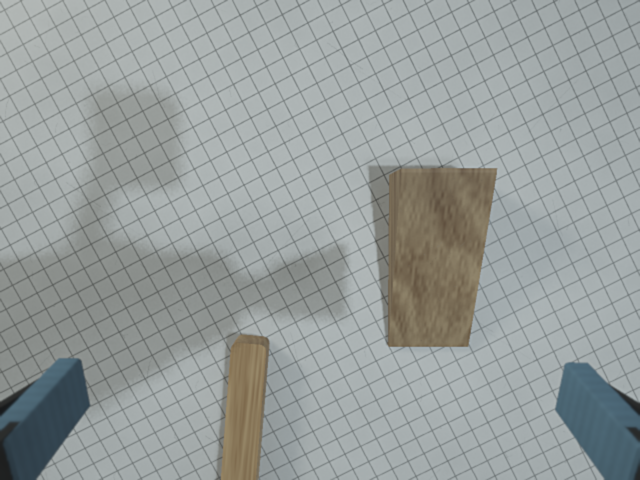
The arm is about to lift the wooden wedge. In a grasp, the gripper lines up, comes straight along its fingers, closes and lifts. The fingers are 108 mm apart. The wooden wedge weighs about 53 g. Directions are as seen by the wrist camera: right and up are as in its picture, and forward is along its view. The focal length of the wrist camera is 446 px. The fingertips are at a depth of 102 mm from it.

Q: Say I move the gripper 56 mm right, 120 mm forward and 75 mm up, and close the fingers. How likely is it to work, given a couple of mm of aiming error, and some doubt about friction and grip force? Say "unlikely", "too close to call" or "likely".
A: too close to call
